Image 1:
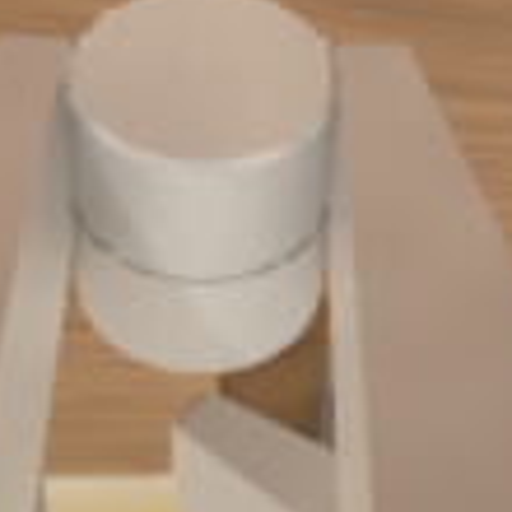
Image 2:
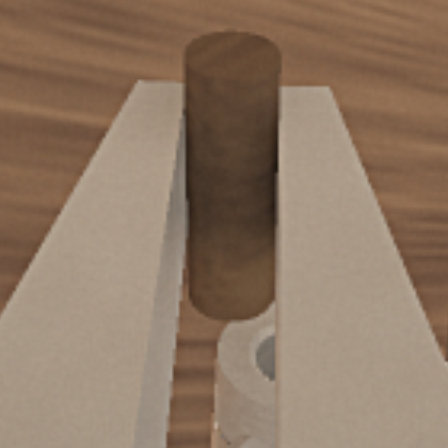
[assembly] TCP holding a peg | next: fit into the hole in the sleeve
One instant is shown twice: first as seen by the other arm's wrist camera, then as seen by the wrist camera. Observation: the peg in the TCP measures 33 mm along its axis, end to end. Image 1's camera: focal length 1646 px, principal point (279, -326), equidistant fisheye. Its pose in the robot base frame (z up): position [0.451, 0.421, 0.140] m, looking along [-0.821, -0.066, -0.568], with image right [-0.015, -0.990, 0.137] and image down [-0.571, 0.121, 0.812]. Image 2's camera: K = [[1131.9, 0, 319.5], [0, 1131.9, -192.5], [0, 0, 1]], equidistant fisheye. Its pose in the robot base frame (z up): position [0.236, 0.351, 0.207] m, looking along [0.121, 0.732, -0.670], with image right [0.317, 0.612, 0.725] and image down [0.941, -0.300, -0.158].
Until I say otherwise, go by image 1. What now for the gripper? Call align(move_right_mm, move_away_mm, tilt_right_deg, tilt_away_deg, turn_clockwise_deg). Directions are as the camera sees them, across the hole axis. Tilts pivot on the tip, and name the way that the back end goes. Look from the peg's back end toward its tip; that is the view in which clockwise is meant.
align(-6.6, -6.3, -1, -3, 0)
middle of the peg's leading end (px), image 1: (274, 312)
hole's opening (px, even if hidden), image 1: (199, 277)
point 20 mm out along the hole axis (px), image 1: (196, 413)
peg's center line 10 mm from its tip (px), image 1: (271, 372)
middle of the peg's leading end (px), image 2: (231, 293)
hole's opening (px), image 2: (297, 353)
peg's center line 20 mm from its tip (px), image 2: (231, 159)
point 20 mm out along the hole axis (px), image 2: (311, 237)
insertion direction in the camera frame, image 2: [-0.10, 0.95, 0.31]
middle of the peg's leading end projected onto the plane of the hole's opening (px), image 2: (226, 362)
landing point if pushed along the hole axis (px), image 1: (280, 225)
